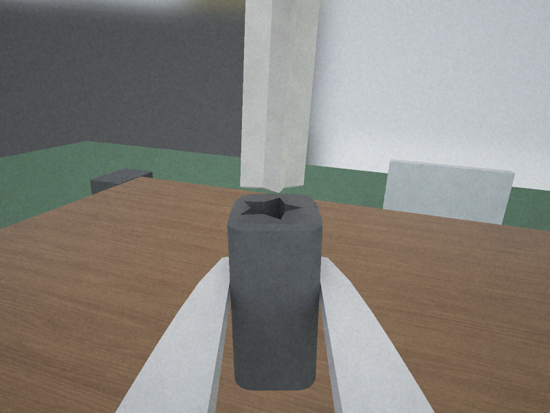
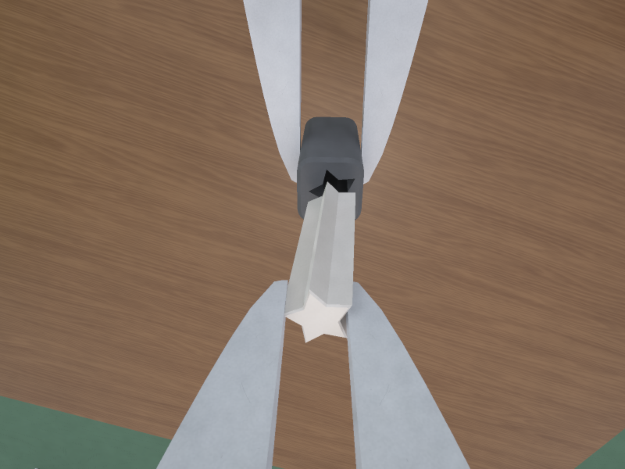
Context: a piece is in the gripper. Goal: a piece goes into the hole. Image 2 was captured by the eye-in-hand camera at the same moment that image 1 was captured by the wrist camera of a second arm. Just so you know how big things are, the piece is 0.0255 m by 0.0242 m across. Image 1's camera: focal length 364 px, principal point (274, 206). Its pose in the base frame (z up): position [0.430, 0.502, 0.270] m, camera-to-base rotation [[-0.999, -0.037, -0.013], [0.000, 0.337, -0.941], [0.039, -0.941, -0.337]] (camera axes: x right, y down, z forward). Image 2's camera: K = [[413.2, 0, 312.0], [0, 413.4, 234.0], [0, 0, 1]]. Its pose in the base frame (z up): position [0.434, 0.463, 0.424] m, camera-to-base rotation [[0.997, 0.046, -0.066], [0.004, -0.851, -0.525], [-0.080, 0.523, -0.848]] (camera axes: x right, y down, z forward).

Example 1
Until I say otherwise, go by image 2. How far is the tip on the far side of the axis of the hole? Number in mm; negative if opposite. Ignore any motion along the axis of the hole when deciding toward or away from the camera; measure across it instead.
2.5

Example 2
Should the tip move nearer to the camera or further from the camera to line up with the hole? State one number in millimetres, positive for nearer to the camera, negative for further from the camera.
2.5
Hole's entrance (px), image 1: (269, 207)
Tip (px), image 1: (269, 184)
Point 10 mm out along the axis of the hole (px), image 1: (269, 183)
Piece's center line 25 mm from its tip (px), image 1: (273, 120)
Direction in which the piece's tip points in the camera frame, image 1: [-0.06, 0.94, 0.33]
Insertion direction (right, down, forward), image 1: [0.00, 0.94, 0.33]
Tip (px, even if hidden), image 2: (333, 203)
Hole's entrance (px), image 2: (333, 191)
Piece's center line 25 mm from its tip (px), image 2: (330, 228)
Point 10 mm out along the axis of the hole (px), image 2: (333, 200)
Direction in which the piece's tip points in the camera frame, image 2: [0.10, -0.53, 0.84]
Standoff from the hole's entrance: 8.9 mm
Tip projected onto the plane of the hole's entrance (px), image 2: (333, 196)
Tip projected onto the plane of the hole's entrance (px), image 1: (269, 205)
